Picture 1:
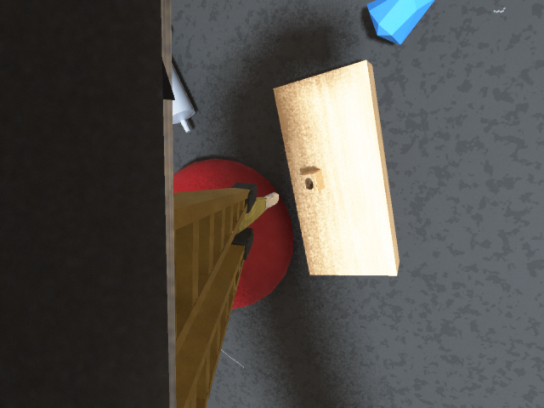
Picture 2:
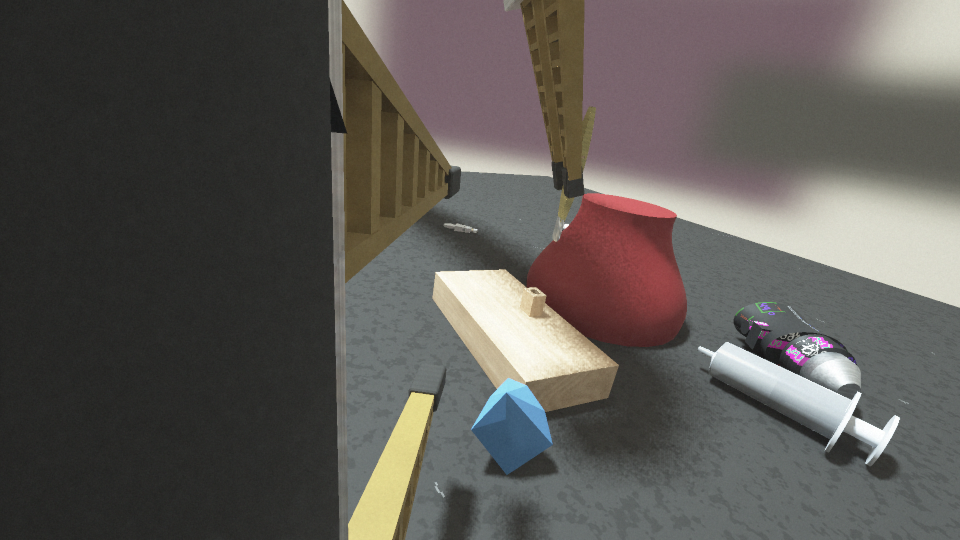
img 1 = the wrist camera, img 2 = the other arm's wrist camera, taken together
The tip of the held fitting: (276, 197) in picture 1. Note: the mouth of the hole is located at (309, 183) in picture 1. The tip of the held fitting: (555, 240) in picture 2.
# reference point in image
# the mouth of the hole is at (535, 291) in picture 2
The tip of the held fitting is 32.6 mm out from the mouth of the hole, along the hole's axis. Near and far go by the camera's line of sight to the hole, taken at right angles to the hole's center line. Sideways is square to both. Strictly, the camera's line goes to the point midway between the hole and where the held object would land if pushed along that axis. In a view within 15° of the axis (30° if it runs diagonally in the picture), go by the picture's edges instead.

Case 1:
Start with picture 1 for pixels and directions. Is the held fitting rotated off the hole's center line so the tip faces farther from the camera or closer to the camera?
Closer
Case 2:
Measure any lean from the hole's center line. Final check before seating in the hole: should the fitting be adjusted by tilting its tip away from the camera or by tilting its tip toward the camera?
It should be adjusted by tilting its tip 3° away from the camera.
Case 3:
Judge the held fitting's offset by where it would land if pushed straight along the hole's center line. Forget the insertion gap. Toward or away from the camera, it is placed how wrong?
Too far away from the camera
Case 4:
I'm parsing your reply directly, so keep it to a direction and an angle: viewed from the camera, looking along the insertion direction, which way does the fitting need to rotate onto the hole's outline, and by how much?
counterclockwise 18°
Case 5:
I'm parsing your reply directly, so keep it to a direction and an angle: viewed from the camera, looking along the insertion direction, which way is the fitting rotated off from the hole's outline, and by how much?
clockwise 18°
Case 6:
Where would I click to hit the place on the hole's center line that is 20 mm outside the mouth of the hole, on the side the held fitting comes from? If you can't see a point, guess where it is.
(296, 191)
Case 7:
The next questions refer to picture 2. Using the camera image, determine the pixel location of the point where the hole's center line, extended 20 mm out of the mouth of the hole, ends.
(542, 260)
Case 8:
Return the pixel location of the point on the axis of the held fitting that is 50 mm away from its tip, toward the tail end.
(579, 152)
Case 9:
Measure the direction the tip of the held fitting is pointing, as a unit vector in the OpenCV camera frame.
[-0.20, 0.92, 0.34]
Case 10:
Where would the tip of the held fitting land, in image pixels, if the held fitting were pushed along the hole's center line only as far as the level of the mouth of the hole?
(543, 291)
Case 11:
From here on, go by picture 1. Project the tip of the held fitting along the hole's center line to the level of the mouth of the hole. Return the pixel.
(299, 184)
